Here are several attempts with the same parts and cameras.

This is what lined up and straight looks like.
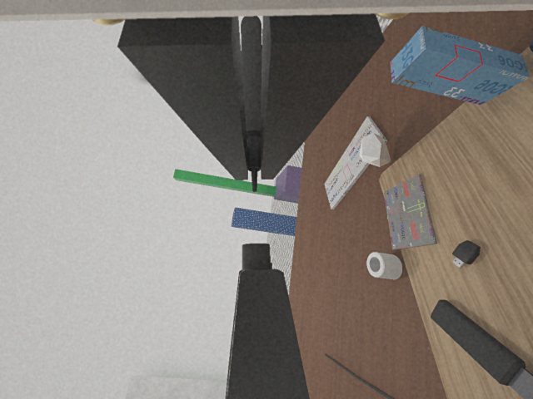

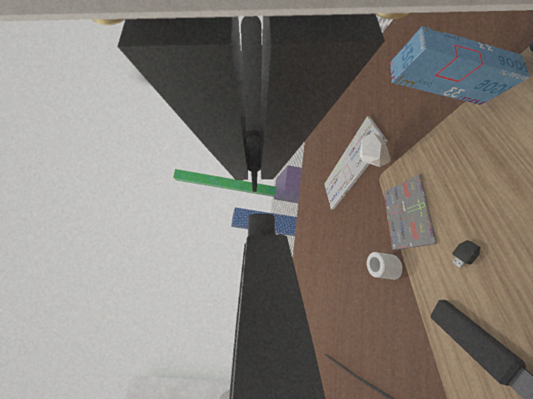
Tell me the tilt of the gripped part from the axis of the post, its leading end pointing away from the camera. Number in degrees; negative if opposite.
-5
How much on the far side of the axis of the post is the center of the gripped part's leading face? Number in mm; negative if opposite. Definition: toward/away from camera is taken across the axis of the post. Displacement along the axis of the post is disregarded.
+0.3
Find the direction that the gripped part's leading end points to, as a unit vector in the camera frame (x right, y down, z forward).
[0.00, -0.97, 0.23]

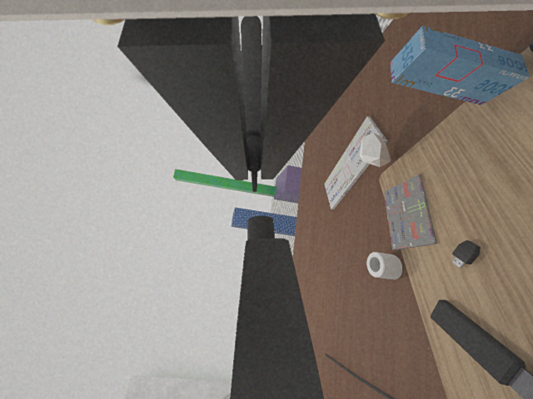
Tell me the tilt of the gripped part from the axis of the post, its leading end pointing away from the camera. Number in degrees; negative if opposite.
+8
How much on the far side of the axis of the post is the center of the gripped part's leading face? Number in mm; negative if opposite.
+1.4
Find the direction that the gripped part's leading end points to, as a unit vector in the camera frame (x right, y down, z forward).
[-0.04, -0.90, 0.43]

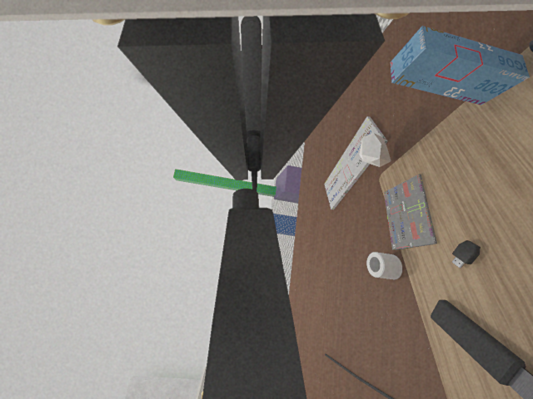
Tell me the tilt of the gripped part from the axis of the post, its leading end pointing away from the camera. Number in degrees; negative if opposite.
+11
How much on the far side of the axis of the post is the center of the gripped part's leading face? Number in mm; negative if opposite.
-0.2
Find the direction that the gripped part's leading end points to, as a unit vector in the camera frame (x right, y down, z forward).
[-0.04, -0.87, 0.49]

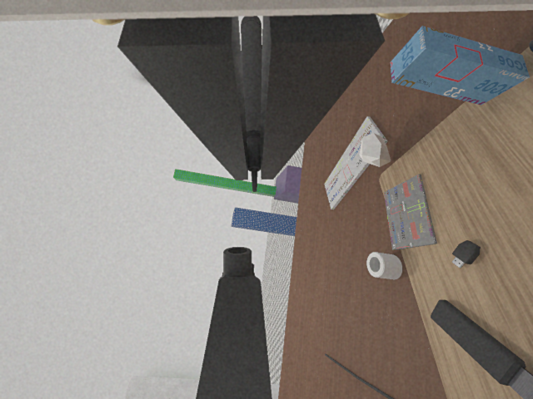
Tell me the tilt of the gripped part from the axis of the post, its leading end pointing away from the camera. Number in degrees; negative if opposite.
-21
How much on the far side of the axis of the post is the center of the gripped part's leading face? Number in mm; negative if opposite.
-0.4
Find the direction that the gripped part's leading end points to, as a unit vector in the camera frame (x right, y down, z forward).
[0.01, -1.00, -0.05]

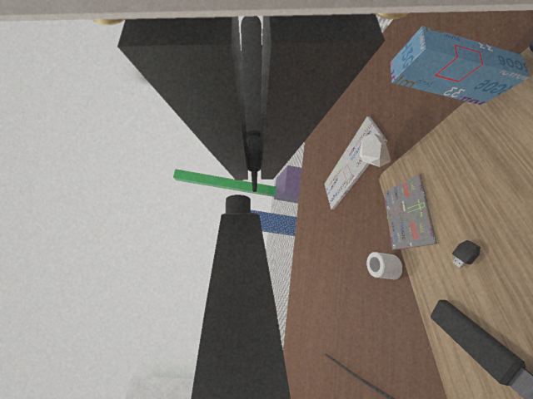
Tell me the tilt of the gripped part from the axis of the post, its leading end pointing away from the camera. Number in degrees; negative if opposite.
+1
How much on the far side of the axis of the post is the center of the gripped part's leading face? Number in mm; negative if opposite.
+3.9
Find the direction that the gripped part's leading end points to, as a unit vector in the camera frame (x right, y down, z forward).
[-0.02, -0.94, 0.33]

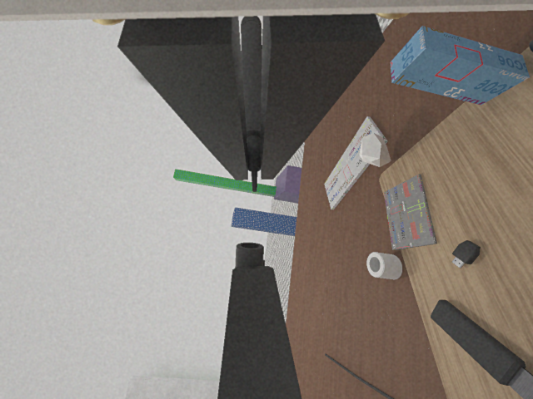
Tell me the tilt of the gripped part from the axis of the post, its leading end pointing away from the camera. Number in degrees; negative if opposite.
-20
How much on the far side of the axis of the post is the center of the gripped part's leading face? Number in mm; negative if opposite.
-0.2
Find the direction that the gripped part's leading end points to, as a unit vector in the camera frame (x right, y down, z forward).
[0.05, -1.00, -0.03]

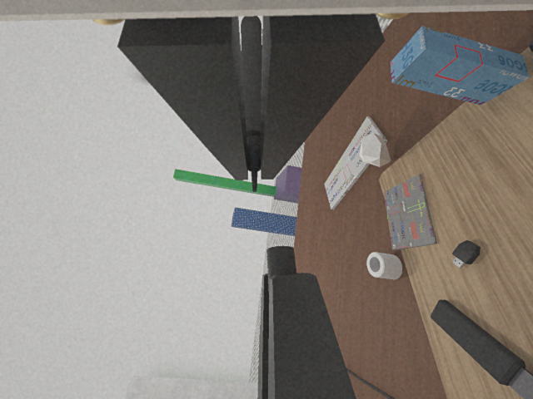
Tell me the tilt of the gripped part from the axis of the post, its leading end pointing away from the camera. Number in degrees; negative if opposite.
+8
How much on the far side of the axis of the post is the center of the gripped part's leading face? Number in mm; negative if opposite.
+3.3
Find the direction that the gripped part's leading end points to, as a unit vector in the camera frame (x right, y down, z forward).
[-0.03, -0.90, 0.44]
